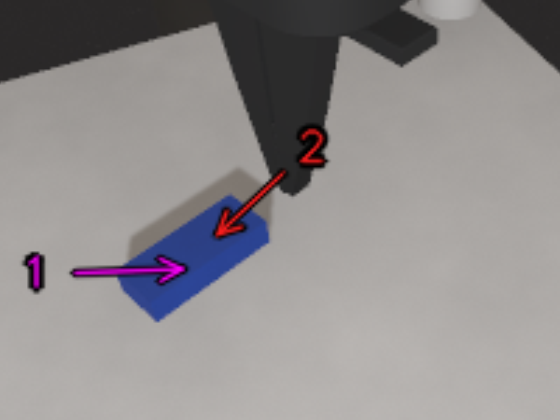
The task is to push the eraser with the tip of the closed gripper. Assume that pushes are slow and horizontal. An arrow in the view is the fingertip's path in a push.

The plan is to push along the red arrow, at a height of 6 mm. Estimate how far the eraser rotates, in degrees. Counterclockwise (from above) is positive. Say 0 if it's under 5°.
0
